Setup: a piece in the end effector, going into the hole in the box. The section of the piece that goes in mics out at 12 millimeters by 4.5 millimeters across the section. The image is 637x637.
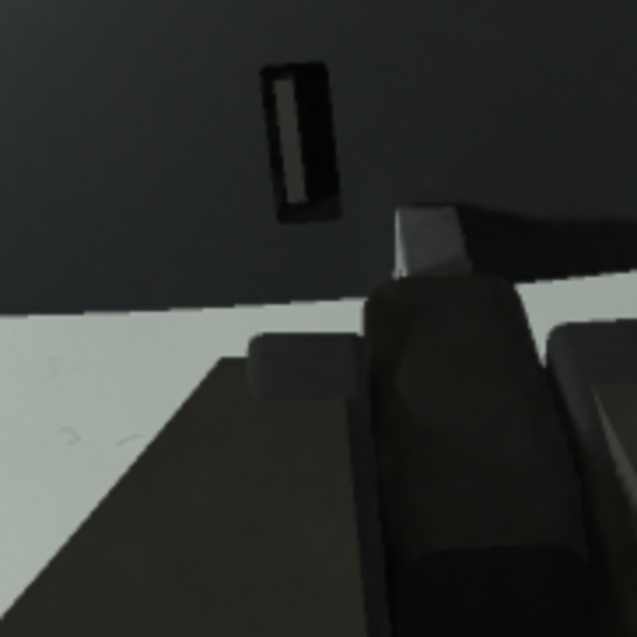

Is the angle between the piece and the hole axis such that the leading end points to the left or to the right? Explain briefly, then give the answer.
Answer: Leading end at [424, 277]
30 mm back along its center line: [470, 536]
If it were straight, that would be at [445, 510]
The difference has a component of 27.3 px to the right
At about 18.49 px/mm, that's 27.3 / 18.49 = 1.5 mm
Its tail end leans asin(1.5 / 30) = 3° that way, so its leading end points to the left
Final answer: Left

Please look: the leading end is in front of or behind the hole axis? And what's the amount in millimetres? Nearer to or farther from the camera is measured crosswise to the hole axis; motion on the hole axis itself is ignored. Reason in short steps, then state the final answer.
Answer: Leading end at [424, 277], hole at [301, 144]
Gap along the axis ≈ 0.6 mm
Pushed straight in, it lands at [423, 274]
Its miss has a component of 128.1 px away from the viewer
Scale that way ≈ 12.38 px/mm
Offset = 128.1 / 12.38 = 10.3 mm
Final answer: Behind, 10.3 mm

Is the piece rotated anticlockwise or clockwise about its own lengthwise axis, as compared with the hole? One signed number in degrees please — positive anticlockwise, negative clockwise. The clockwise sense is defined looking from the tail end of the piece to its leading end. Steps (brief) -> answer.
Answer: Across its leading end, its midline runs from [394, 278] to [453, 276]
Matched to the hole, that would run from [394, 280] to [453, 274]
So it's rolled about 5° clockwise
Final answer: -5

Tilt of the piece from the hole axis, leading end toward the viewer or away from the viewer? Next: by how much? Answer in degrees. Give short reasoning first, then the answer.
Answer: Leading end at [424, 277]
30 mm back along its center line: [470, 536]
If it were straight, that would be at [445, 510]
The difference has a component of 27.4 px away from the viewer
At about 14.4 px/mm, that's 27.4 / 14.4 = 1.9 mm
Its tail end leans asin(1.9 / 30) = 4° that way, so its leading end points toward the viewer
Final answer: Toward, 4°

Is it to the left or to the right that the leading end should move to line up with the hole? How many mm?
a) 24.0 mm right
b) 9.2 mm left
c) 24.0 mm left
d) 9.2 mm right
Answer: b

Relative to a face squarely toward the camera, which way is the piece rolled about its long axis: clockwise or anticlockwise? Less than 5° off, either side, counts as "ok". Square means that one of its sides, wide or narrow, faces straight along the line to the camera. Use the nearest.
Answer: Clockwise
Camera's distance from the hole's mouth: 9.2 cm
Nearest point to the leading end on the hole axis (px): [301, 147]
